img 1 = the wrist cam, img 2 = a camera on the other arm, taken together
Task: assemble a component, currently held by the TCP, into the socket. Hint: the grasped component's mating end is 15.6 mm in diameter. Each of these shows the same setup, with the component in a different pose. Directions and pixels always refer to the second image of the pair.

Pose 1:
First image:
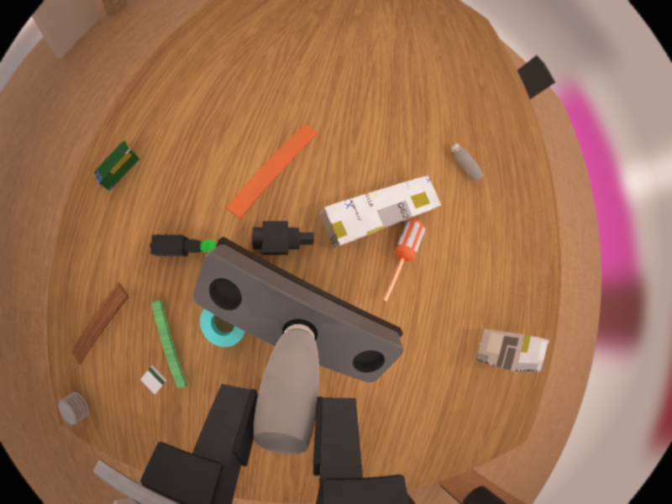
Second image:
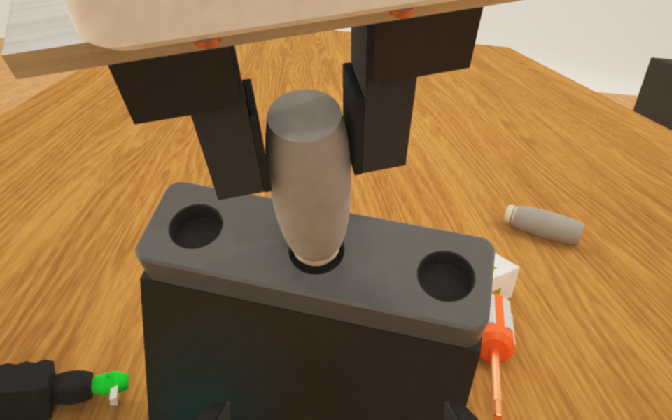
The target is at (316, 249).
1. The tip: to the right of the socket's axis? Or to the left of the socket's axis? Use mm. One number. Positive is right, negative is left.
0.0
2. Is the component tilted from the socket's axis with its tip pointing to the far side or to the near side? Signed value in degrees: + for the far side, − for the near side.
0.0
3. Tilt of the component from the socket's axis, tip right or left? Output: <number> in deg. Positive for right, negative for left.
0.0
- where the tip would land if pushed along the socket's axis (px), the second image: (316, 249)
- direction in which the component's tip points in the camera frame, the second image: [0.02, 0.58, 0.82]
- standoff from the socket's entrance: 1.0 mm

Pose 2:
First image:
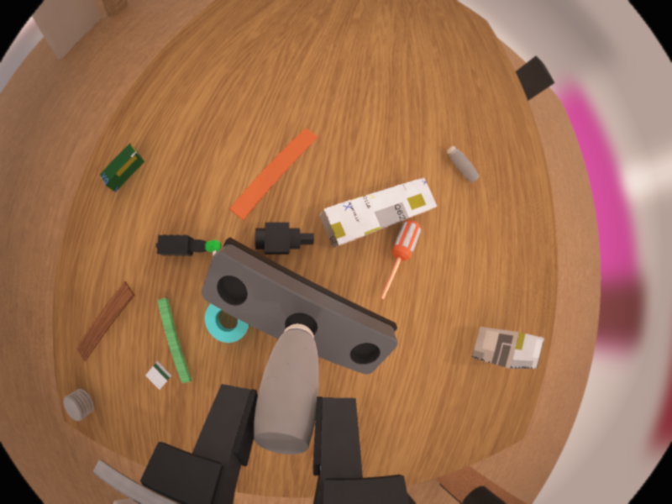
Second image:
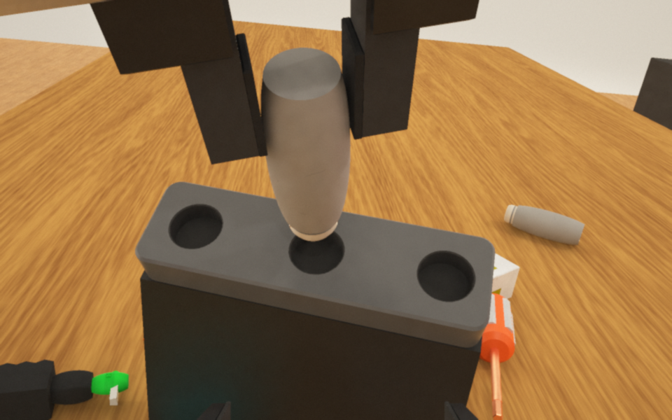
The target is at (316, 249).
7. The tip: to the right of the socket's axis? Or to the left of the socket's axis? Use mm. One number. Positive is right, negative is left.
-0.2
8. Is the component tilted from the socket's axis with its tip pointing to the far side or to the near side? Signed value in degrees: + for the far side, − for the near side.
0.0
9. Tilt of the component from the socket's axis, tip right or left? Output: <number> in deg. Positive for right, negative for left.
-0.5
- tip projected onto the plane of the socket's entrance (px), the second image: (315, 241)
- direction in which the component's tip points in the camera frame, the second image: [0.01, 0.58, 0.82]
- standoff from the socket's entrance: 11.1 mm

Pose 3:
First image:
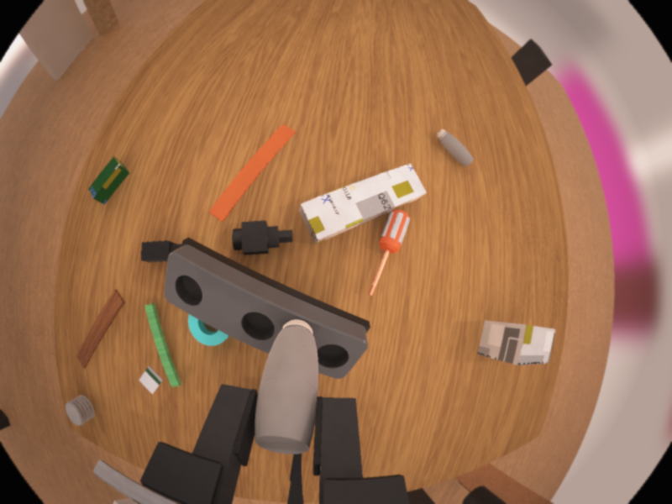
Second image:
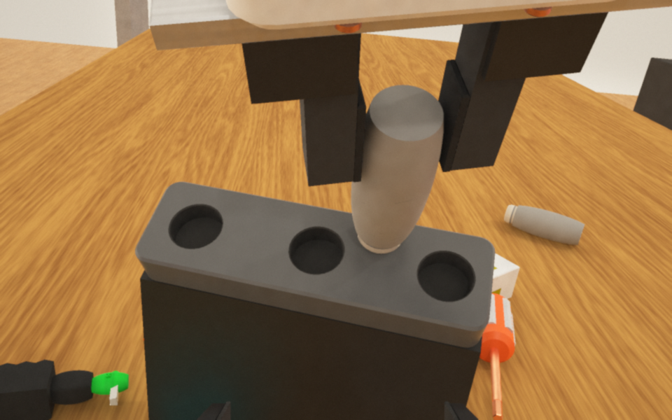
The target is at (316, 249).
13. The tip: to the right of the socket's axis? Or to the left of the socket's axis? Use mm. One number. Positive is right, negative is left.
21.0
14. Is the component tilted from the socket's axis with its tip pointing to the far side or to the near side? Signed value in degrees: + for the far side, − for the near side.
3.6
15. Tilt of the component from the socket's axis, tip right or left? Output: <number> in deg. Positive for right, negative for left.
-3.3
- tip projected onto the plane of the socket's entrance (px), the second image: (379, 236)
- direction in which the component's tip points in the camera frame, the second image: [-0.04, 0.52, 0.85]
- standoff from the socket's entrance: 0.7 mm

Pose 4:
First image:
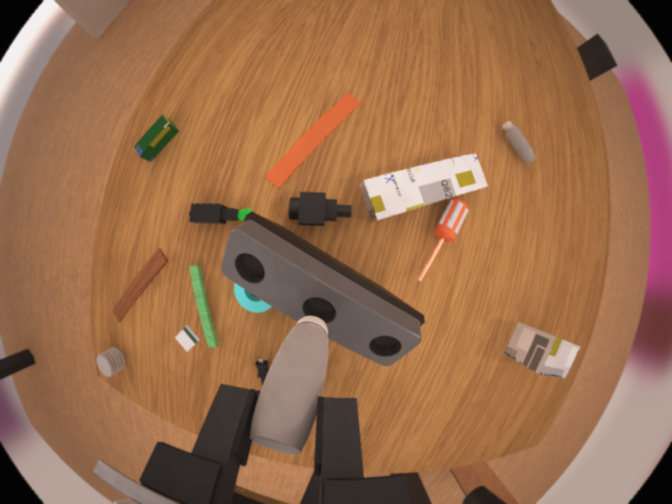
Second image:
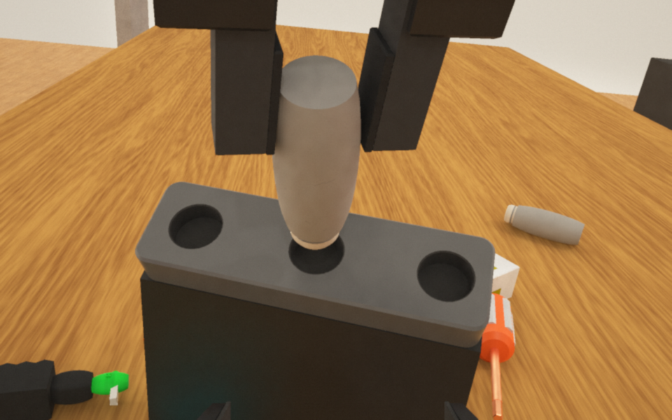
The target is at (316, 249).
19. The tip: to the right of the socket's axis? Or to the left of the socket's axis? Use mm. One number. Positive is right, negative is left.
0.0
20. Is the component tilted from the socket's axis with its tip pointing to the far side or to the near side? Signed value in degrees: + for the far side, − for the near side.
0.0
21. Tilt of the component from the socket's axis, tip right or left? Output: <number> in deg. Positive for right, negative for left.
-3.3
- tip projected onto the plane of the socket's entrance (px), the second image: (316, 249)
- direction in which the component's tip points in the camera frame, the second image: [-0.04, 0.58, 0.81]
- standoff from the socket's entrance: 11.2 mm

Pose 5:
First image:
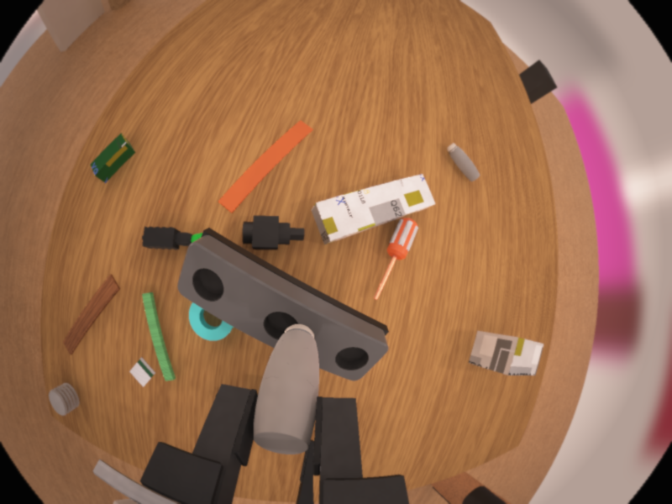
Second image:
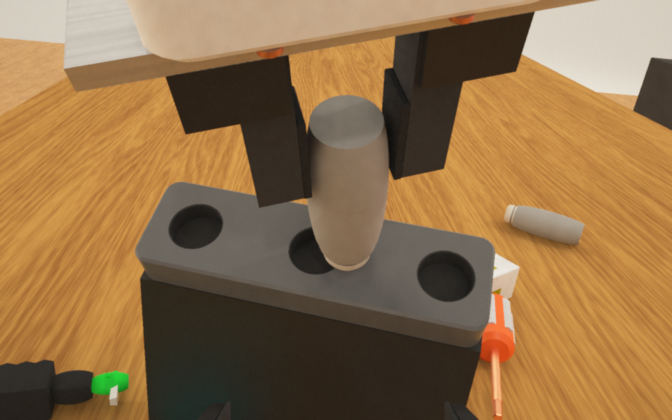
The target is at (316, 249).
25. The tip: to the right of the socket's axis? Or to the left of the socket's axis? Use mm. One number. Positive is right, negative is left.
10.0
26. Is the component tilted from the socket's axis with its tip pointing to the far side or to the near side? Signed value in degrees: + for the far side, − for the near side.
0.0
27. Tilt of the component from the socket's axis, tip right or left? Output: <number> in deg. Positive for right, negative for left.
0.0
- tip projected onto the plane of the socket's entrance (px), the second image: (347, 253)
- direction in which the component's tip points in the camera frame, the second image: [0.02, 0.58, 0.82]
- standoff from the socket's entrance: 0.1 mm

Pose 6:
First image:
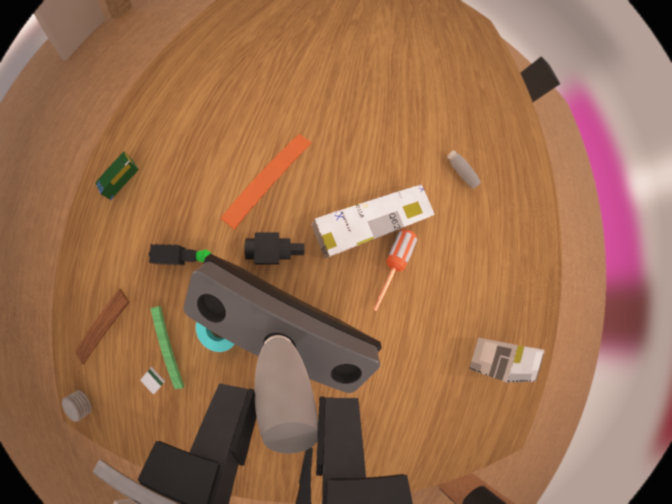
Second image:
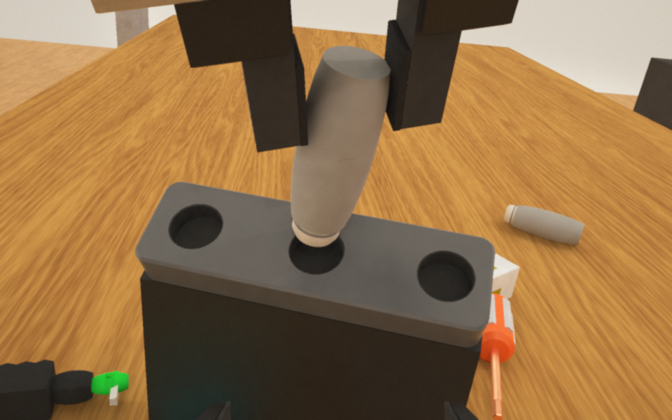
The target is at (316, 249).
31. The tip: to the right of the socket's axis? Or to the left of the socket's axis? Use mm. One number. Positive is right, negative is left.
-0.1
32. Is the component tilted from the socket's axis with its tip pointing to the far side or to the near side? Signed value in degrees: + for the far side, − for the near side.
-12.6
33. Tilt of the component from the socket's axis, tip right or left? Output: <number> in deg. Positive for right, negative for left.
-14.0
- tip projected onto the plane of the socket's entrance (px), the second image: (315, 239)
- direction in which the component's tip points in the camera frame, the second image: [-0.20, 0.74, 0.64]
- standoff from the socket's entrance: 4.7 mm
